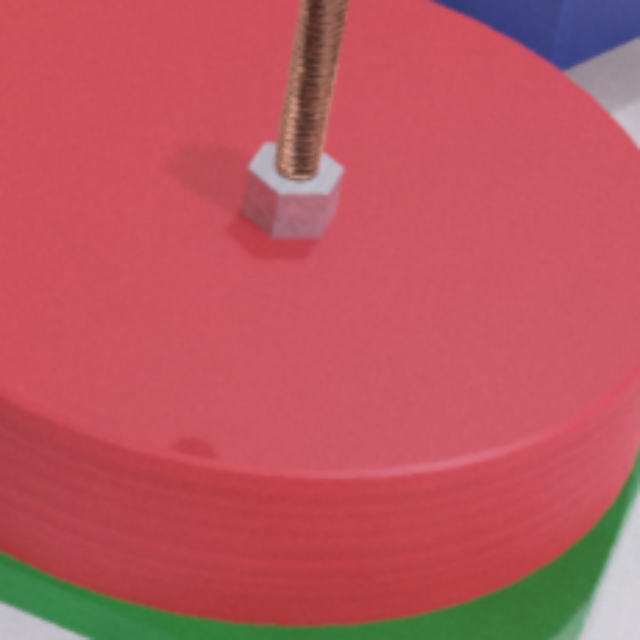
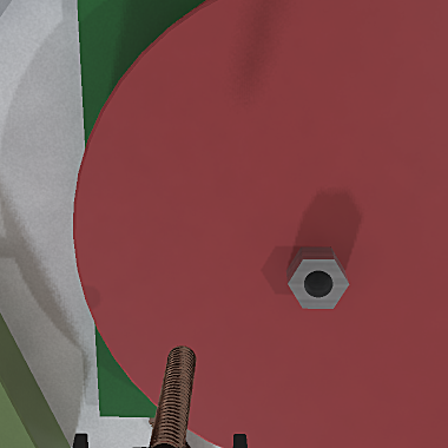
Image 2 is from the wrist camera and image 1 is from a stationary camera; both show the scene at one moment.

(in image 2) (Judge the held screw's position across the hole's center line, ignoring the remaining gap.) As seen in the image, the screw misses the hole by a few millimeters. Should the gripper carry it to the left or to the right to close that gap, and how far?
To the right, 29.3 mm

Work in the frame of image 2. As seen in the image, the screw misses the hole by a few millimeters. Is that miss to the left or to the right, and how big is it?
To the left, 29.3 mm

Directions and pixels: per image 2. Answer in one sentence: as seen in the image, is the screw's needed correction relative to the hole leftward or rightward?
Its needed correction is rightward.

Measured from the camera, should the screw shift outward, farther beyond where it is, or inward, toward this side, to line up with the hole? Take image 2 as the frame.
Inward

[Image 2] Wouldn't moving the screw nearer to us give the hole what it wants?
Yes

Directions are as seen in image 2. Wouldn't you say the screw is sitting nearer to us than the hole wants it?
No
